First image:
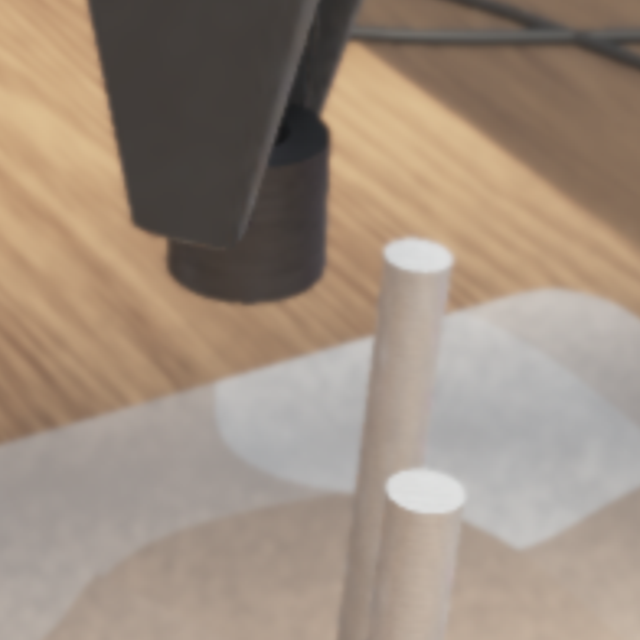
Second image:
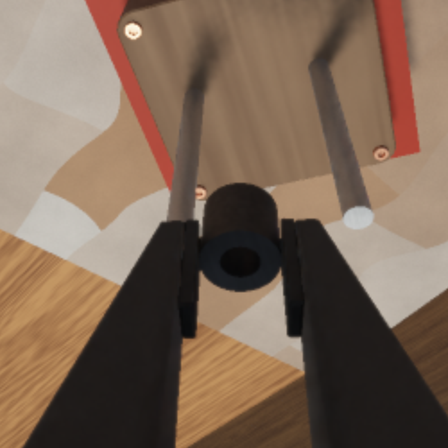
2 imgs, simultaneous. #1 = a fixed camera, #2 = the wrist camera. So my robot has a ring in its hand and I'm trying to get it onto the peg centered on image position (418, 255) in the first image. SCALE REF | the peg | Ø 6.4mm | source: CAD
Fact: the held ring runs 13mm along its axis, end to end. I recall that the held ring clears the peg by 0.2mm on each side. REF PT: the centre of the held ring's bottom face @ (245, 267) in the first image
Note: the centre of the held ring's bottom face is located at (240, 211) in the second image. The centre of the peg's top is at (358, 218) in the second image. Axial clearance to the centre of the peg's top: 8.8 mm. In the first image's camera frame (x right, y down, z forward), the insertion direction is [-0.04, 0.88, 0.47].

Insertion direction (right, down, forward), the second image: [0.00, -0.54, 0.84]
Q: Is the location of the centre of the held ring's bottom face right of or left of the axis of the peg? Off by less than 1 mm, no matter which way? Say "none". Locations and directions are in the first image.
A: Left
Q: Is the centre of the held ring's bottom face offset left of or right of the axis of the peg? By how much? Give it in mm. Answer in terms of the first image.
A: 15 mm left
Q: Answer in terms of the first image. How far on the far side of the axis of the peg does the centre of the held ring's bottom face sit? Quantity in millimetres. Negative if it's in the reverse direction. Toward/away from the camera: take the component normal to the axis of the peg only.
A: -22
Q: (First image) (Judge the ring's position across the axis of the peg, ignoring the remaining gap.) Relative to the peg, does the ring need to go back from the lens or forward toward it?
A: Back from the lens, 22 mm.
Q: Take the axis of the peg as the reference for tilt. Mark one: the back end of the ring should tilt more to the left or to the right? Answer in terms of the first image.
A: right
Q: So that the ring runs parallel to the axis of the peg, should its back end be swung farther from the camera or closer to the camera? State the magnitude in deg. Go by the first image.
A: 0.1 deg closer
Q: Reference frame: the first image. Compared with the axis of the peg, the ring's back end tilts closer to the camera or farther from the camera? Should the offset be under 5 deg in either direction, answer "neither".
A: neither
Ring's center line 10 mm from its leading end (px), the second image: (240, 249)
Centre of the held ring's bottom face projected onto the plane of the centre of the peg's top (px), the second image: (240, 181)
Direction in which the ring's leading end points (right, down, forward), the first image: [0.02, 0.88, 0.47]
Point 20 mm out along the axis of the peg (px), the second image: (379, 296)
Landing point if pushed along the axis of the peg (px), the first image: (236, 353)
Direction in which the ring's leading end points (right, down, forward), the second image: [0.01, -0.49, 0.87]
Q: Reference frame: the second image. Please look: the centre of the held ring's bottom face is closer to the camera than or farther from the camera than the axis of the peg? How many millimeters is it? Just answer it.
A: 14 mm closer
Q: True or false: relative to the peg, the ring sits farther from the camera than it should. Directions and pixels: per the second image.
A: False
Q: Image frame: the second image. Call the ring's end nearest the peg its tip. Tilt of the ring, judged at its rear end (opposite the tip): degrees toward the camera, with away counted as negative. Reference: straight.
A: 3.4°
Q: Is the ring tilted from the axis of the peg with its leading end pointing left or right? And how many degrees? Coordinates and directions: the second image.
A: 0.1 deg right
